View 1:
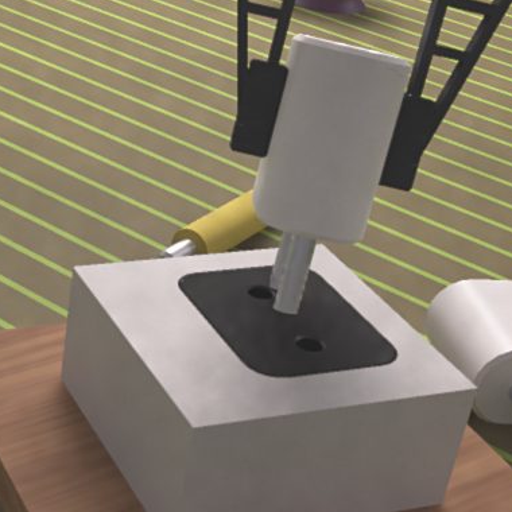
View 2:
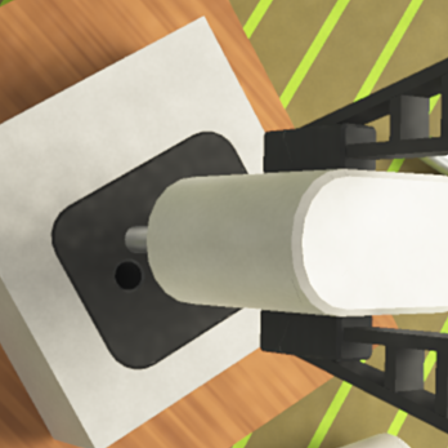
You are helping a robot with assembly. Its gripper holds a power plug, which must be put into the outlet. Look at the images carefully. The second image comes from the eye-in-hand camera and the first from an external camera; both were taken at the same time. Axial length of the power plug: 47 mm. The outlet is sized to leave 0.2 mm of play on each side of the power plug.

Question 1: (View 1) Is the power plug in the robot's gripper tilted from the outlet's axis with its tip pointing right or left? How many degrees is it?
3° left

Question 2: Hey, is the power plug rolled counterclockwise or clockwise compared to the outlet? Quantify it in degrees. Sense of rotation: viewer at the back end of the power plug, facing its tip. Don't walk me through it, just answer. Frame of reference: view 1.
29° clockwise

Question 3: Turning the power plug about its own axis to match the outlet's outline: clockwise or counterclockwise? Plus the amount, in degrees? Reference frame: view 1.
29° counterclockwise

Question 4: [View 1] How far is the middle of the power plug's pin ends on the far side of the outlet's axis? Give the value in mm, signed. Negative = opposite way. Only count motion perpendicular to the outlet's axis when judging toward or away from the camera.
-0.5

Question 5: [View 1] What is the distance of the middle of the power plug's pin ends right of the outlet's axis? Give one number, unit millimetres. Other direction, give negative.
-1.1

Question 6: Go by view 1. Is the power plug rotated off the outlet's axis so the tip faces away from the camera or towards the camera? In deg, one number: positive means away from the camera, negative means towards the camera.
-17

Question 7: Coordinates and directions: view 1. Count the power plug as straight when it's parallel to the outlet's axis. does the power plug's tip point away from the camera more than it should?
no
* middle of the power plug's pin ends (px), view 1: (281, 301)
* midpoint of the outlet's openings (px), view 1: (284, 317)
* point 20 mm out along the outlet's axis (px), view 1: (304, 219)
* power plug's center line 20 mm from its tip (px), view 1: (310, 195)
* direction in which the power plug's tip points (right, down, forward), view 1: [-0.22, 0.94, 0.26]
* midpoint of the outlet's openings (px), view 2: (174, 248)
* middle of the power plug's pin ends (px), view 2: (179, 240)
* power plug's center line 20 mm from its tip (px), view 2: (261, 241)
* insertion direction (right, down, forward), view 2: [-0.31, 0.06, 0.95]
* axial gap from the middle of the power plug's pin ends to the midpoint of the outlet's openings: 3.3 mm
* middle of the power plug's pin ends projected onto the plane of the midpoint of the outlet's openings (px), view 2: (171, 241)
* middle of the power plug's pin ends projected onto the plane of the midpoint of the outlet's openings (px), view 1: (278, 317)
